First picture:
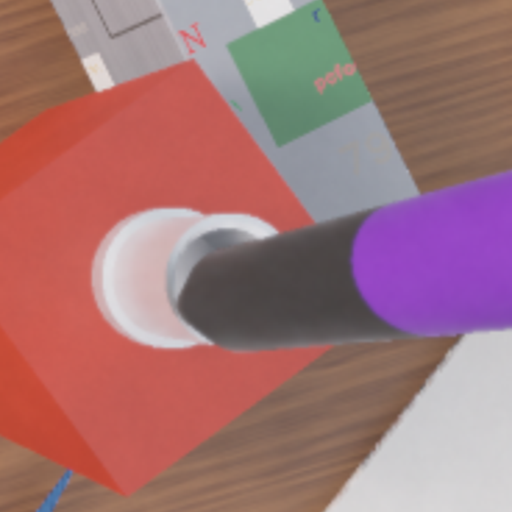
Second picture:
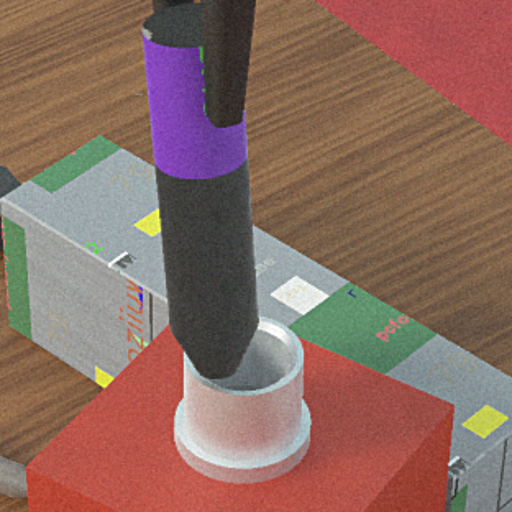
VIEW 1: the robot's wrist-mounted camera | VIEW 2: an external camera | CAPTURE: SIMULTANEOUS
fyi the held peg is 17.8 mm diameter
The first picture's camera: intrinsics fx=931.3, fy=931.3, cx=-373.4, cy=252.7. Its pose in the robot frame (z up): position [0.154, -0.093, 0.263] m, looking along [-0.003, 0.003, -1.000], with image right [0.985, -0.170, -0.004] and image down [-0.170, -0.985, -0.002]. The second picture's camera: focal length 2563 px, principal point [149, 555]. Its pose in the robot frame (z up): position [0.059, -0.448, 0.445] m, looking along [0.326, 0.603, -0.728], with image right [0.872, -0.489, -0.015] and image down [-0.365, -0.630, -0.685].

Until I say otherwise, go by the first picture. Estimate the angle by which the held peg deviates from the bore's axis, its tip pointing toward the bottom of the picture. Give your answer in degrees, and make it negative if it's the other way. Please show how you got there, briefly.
Tip at [200, 306]
50 mm back along its center line: [431, 265]
If it were straight, that would be at [442, 327]
The difference has a component of 61.2 px toward the top of the picture
At about 7.87 px/mm, that's 61.2 / 7.87 = 7.8 mm
Its back end leans asin(7.8 / 50) = 9° that way, so its tip points toward the bottom of the picture
So: 9
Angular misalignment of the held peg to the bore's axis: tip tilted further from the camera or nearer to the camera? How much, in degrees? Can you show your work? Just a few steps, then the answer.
If it were straight, the held peg would be seen about 32° from end-on
It's seen about 31° from end-on
Its back end leans 32 - 31 = 1° nearer to the camera, so its tip points further from the camera
So: 1° further
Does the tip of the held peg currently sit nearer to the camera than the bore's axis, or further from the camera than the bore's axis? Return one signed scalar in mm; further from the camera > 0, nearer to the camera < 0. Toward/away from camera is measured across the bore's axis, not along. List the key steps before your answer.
The first picture: tip at [200, 306], bore at [231, 280]
The second picture: tip at [217, 367], bore at [243, 354]
Let g be the gap along the axis, d the offset away from the first picture's camera, and s the offset downward in the first picture
s ≈ 5.0 mm
In the first picture it looks -4.6 mm out along the axis: 0.54 g + 0.84 d - 0.02 s = -4.6
In the second picture it looks -5.2 mm across the axis (right is positive): 0.95 d + 0.31 s = -5.2
Solving: g = 2.7 mm, d = -7.1 mm
So: -7.1
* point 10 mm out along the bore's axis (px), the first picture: [269, 282]
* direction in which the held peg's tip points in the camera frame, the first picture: [0.02, 0.16, 0.99]
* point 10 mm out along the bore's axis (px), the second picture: [244, 317]
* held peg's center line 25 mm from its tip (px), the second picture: [209, 261]
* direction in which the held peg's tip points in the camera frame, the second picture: [0.08, 0.78, 0.62]
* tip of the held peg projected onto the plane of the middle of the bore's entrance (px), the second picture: [217, 377]
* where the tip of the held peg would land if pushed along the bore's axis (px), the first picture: [191, 305]
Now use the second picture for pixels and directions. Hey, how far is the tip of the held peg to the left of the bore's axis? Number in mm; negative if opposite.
5.2
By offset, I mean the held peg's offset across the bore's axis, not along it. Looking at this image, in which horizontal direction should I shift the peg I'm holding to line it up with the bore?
To the right.
